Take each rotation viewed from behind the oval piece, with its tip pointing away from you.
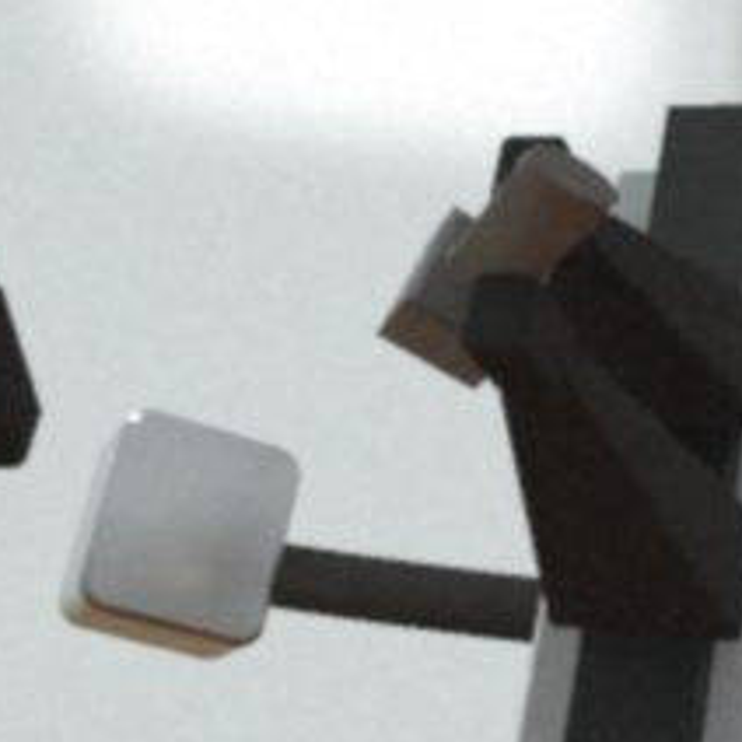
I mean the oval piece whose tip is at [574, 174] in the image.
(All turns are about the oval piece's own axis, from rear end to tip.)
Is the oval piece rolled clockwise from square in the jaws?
no
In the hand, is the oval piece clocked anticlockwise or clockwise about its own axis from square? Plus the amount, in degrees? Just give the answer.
anticlockwise, 15 deg
